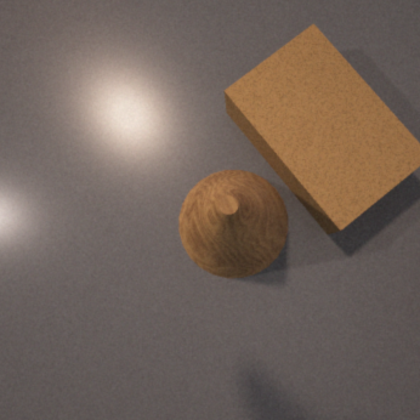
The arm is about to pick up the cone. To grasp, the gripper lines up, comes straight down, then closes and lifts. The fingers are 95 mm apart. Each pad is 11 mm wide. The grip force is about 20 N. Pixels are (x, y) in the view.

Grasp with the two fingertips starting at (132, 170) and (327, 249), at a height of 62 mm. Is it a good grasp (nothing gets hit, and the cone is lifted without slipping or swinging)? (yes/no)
yes
